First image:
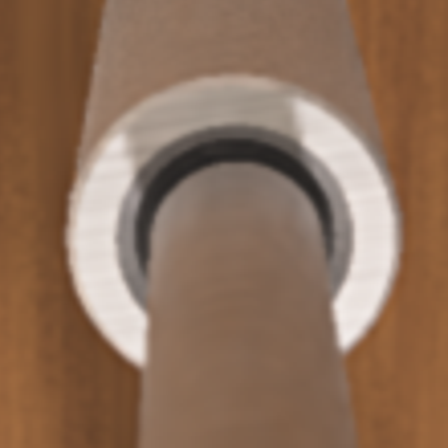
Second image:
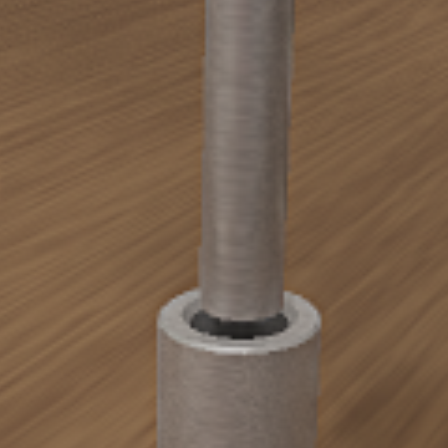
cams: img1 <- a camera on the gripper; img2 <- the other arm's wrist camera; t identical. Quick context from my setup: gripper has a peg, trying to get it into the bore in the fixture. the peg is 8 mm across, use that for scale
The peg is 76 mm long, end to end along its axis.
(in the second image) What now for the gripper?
It's lined up and straight, so push it straight in.
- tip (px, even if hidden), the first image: (236, 240)
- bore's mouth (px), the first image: (234, 240)
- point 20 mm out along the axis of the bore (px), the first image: (240, 388)
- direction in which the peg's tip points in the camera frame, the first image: [0.00, -0.28, 0.96]
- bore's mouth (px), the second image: (240, 314)
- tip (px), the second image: (241, 312)
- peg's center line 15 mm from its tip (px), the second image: (245, 163)
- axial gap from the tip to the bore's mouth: 0.2 mm
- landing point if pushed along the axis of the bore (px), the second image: (241, 314)
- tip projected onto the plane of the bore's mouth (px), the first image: (236, 239)
